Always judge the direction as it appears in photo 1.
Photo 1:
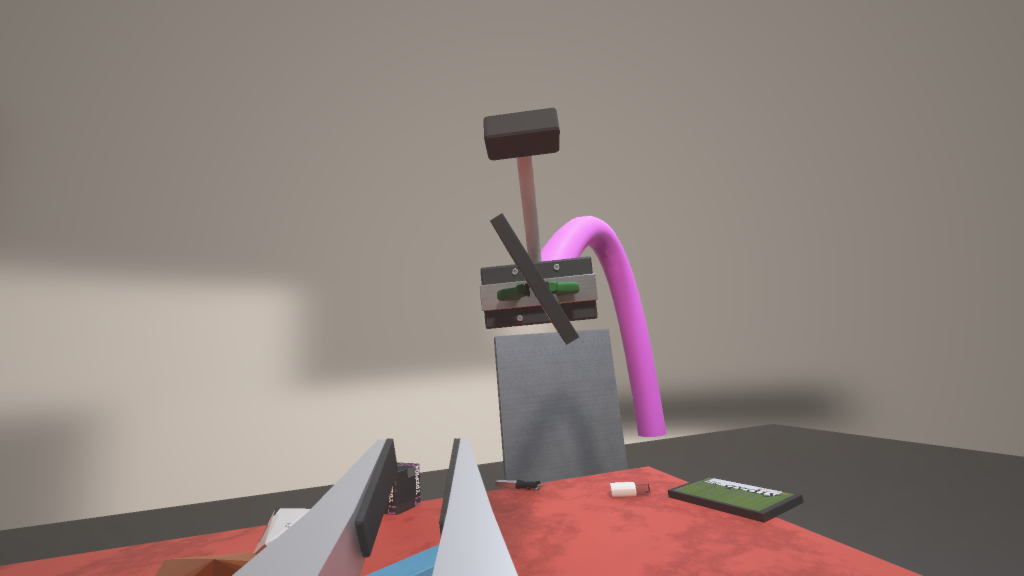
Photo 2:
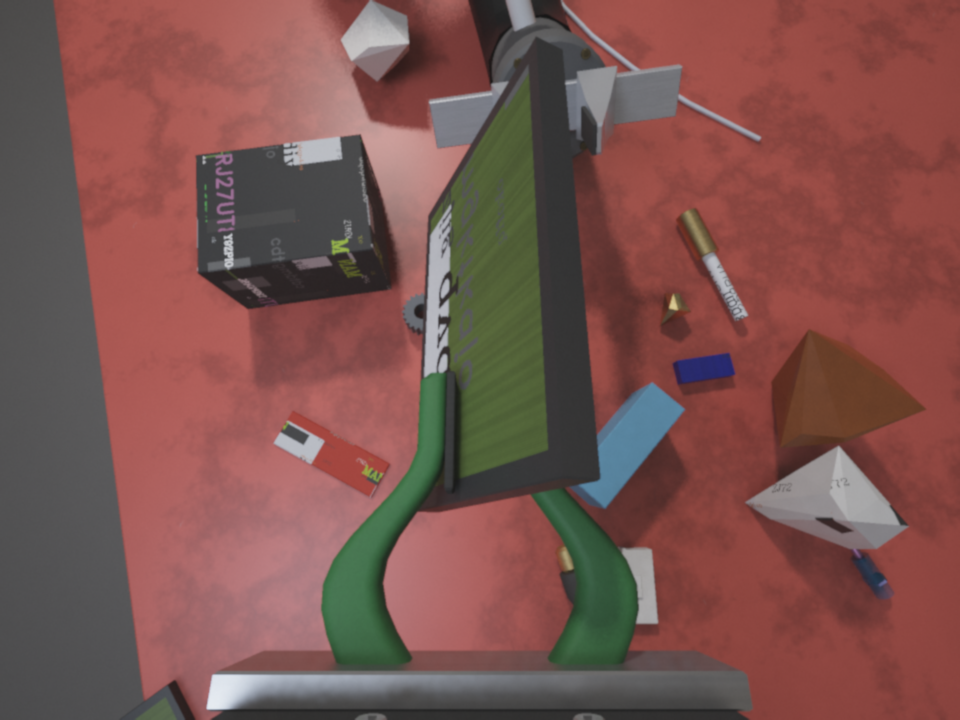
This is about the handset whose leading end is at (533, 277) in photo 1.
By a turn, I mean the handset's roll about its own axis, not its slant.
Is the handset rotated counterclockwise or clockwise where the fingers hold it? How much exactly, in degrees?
counterclockwise, 26°
